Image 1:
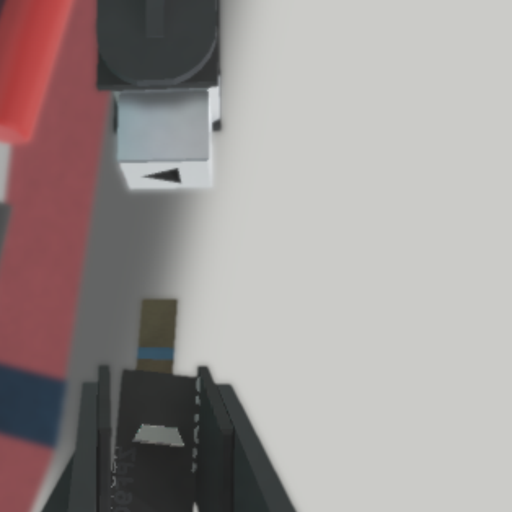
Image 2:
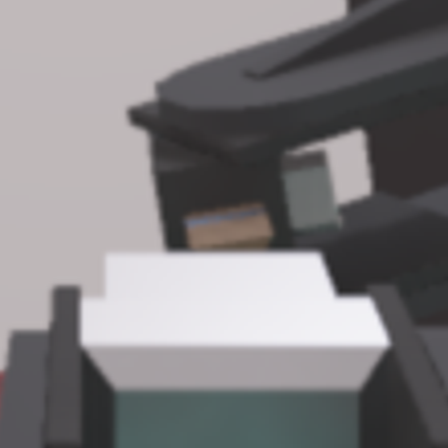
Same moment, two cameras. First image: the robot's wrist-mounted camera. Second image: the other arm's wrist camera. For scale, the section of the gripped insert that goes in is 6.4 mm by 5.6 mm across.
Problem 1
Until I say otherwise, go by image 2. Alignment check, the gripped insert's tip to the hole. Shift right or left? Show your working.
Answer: Tip at (235, 264), hole at (211, 366)
Gap along the axis ≈ 22.0 mm
Pushed straight in, it lands at (259, 364)
Its miss has a component of 47.2 px right
Scale that way ≈ 15.02 px/mm
Offset = 47.2 / 15.02 = 3.1 mm
Answer: left

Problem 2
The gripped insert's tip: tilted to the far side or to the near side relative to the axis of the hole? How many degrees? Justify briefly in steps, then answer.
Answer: Tip at (235, 264)
30 mm back along its center line: (215, 187)
If it were straight, that would be at (212, 165)
The difference has a component of 22.1 px to the far side
At about 10.86 px/mm, that's 22.1 / 10.86 = 2.0 mm
Its rear end leans asin(2.0 / 30) = 4° that way, so its tip points to the near side
Answer: near side, 4°

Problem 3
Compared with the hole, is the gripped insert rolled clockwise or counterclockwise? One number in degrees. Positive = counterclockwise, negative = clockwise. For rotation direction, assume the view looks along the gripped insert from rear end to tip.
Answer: -10
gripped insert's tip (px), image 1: (164, 300)
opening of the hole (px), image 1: (166, 176)
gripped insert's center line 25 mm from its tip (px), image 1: (152, 474)
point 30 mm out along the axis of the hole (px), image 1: (165, 356)
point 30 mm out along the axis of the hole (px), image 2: (189, 236)
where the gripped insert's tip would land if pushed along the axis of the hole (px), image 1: (165, 169)
